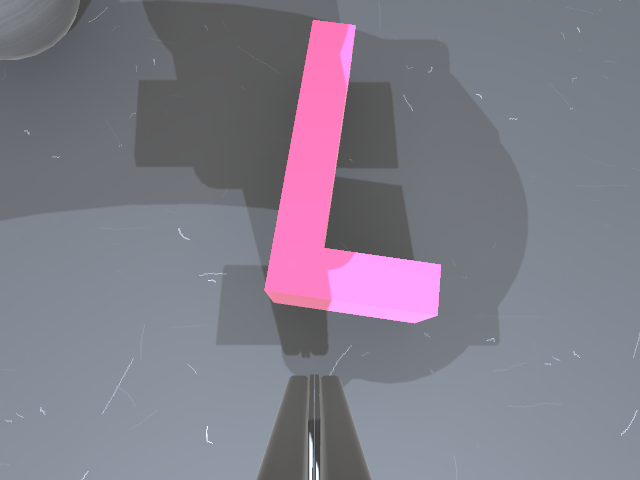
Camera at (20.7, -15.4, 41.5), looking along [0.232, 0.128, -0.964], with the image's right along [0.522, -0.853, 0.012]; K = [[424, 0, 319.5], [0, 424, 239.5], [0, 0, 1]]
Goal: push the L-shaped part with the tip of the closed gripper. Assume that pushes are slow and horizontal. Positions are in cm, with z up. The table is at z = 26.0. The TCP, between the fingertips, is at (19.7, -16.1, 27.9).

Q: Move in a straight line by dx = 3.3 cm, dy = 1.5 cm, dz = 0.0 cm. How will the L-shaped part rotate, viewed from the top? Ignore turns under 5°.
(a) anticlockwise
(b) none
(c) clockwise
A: b

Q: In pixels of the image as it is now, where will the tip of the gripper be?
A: (328, 282)
